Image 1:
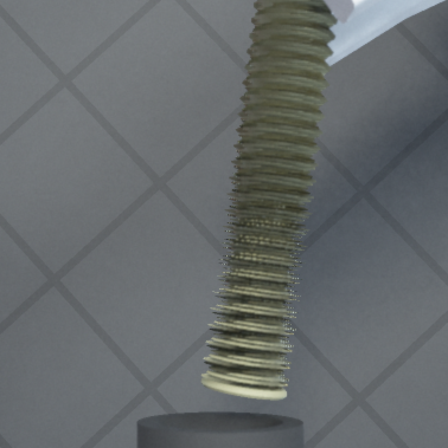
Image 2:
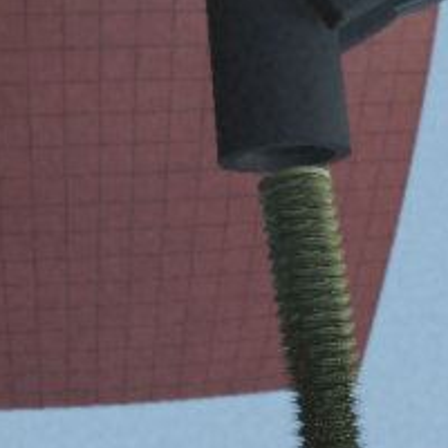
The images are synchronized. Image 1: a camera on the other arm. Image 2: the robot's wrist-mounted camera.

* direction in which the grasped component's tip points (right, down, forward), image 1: [-0.15, 0.98, -0.10]
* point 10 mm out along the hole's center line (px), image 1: (218, 345)
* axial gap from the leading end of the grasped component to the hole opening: 4 mm
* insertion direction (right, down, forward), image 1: [0.00, 0.99, -0.14]
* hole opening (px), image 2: (285, 158)
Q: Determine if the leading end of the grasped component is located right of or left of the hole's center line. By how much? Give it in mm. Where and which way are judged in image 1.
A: 3 mm right
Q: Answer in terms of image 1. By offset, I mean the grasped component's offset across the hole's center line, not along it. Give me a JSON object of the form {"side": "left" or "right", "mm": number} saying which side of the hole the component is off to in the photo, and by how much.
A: {"side": "right", "mm": 3}
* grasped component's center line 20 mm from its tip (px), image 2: (312, 302)
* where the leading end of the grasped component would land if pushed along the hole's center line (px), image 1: (243, 421)
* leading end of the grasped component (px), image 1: (243, 391)
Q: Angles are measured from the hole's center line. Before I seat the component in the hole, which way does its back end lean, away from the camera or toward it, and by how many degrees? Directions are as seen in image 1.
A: Toward the camera, by 2 degrees.
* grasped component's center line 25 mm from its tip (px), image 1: (268, 207)
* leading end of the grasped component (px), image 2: (293, 178)
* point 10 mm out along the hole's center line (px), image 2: (289, 219)
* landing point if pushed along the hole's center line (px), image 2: (291, 154)
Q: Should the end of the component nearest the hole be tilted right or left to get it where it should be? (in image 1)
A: right
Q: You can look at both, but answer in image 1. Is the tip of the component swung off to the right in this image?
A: No.
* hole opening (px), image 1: (219, 421)
